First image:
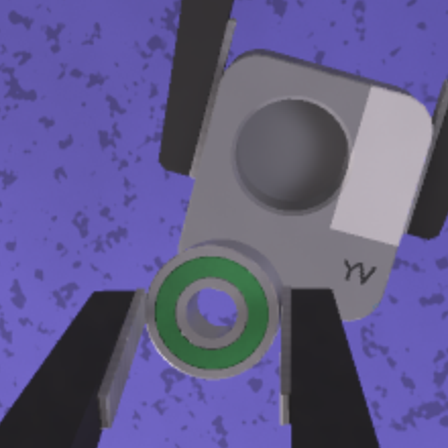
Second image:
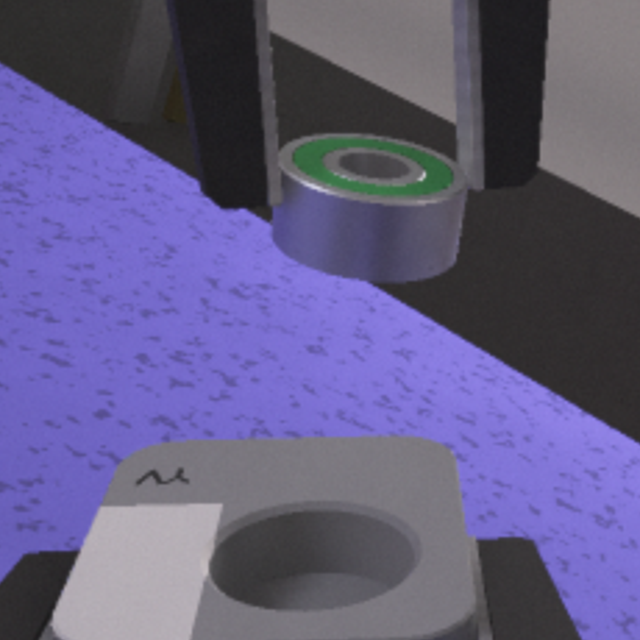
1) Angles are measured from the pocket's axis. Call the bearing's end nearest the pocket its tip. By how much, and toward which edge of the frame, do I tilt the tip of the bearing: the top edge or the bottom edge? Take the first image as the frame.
9.0° toward the top edge
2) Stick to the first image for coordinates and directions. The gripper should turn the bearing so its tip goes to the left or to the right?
So the tip goes to the left.
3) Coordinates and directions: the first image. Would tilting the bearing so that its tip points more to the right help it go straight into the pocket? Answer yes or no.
no
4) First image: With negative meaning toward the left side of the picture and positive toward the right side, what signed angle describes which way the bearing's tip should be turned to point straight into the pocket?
-5.7°
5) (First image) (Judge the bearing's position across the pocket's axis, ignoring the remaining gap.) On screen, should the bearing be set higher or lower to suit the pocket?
higher
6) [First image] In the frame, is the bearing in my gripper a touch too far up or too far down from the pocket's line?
down
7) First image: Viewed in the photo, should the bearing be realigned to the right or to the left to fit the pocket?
Right
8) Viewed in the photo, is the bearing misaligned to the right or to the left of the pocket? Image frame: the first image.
Left
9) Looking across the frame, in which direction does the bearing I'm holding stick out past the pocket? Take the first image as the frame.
To the left.
